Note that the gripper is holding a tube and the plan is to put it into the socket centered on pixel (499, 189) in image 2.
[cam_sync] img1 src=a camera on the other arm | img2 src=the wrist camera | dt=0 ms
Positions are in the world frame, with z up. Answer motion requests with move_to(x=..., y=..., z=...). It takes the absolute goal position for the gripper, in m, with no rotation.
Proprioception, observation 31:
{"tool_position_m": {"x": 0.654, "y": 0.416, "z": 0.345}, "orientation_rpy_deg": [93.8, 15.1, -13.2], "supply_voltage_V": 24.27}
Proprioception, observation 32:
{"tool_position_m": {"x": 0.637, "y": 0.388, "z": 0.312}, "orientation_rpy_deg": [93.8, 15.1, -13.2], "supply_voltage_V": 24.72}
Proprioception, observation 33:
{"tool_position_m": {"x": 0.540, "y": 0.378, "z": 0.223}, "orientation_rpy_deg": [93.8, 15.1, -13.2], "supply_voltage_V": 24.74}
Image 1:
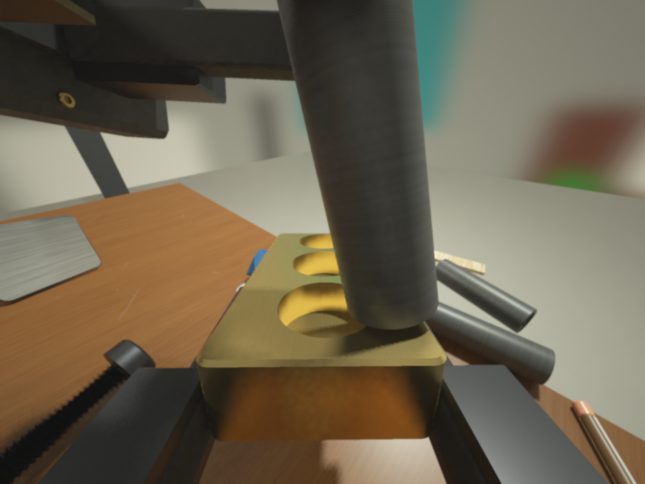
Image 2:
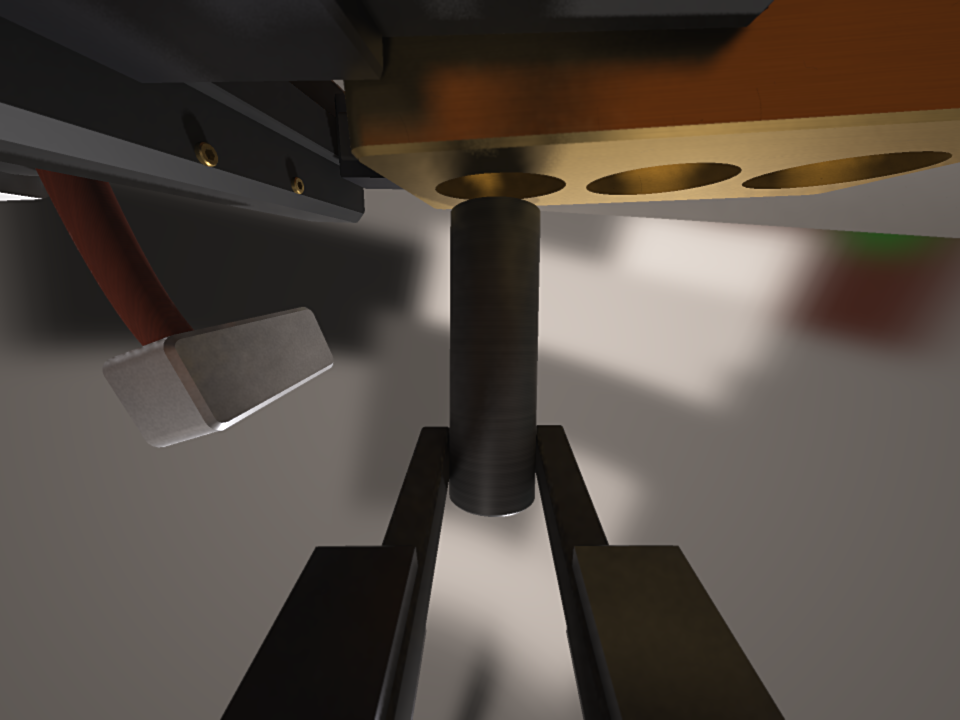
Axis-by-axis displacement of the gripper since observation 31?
{"x": -0.114, "y": -0.038, "z": -0.122}
